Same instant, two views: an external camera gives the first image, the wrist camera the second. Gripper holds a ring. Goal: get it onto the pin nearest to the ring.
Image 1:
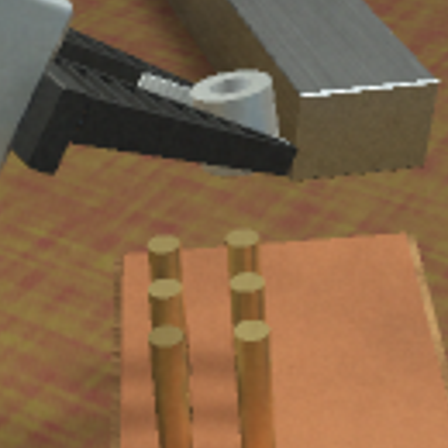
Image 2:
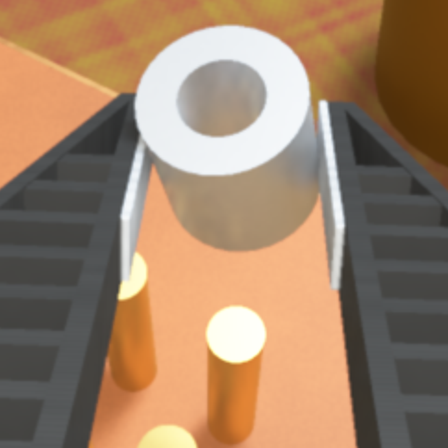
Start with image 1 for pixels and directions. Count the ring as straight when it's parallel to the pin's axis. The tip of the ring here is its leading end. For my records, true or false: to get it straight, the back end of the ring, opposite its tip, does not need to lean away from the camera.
True

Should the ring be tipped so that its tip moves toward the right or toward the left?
Its tip should move toward the left.
